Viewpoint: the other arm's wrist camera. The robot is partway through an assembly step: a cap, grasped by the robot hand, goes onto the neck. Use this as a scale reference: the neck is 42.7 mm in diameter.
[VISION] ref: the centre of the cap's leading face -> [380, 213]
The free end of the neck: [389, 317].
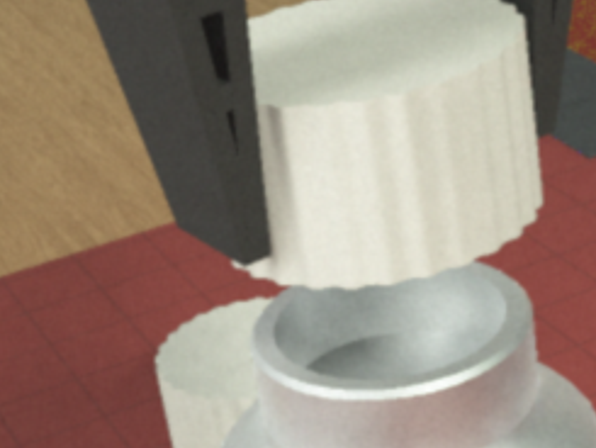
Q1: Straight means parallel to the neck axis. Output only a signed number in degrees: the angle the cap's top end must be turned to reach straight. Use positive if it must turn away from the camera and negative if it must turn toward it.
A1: -2

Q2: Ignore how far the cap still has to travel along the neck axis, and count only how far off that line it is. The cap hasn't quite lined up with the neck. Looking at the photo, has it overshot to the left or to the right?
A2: It has overshot to the right.

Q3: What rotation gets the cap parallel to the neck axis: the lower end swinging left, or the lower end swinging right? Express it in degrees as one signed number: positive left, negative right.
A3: 1
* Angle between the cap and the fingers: 4°
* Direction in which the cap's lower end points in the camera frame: [0.14, 0.86, 0.49]
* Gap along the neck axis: 16.2 mm
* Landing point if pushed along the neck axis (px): [392, 310]
